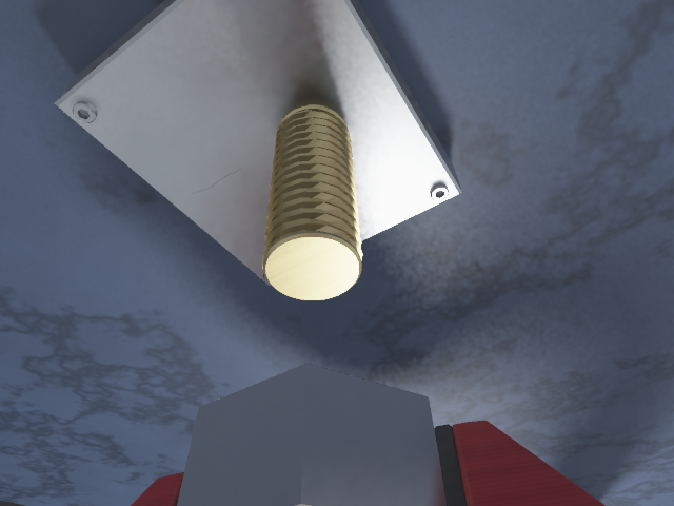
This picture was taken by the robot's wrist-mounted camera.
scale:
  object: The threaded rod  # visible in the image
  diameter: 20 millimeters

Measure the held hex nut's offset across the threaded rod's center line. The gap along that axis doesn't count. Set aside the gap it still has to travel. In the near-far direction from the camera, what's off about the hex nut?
It's too far from the camera.

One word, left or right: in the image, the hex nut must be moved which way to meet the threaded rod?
left

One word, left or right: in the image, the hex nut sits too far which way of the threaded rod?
right

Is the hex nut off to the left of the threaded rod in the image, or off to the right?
It's off to the right.

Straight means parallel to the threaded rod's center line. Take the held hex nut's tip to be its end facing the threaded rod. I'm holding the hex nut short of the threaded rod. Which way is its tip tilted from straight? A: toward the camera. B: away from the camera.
B

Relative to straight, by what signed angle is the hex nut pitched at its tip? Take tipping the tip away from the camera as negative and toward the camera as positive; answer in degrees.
-3°

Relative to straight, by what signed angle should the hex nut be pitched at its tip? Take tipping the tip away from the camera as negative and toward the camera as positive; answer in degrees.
+3°
